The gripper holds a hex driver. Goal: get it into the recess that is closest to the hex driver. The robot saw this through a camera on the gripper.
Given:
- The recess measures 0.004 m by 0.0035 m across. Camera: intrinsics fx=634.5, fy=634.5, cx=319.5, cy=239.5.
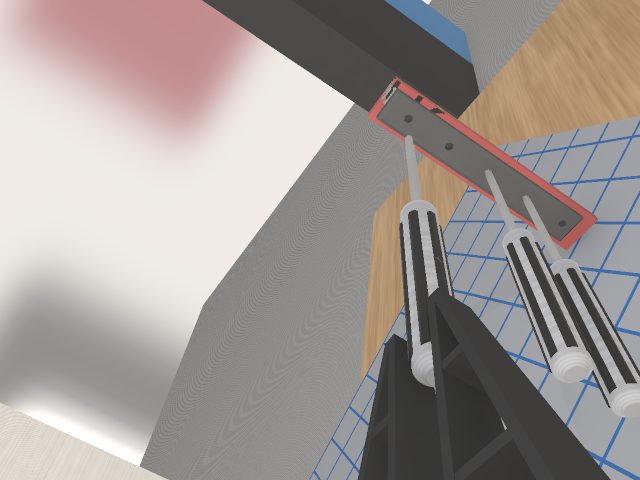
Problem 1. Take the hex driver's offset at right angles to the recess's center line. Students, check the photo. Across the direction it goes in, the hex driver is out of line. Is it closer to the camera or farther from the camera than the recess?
Closer
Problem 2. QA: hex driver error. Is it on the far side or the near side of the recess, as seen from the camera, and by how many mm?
Near side, 2.4 mm
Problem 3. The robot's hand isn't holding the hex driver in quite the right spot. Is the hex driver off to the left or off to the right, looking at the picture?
It's off to the left.
